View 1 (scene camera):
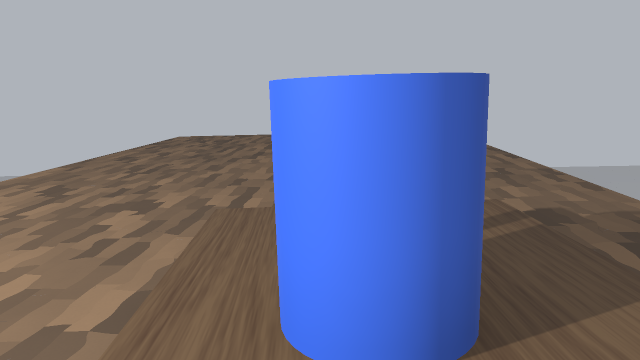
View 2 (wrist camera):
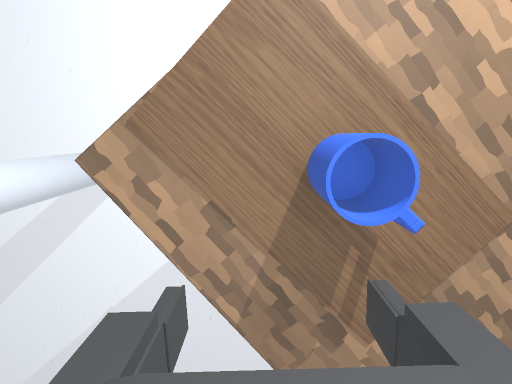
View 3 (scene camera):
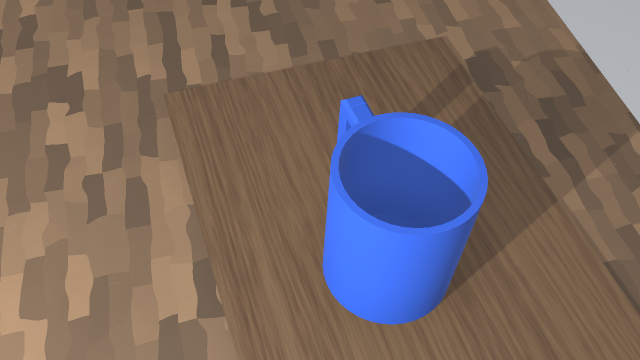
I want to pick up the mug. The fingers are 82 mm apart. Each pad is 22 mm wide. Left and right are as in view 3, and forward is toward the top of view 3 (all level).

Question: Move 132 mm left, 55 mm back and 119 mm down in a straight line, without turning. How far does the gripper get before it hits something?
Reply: All the way
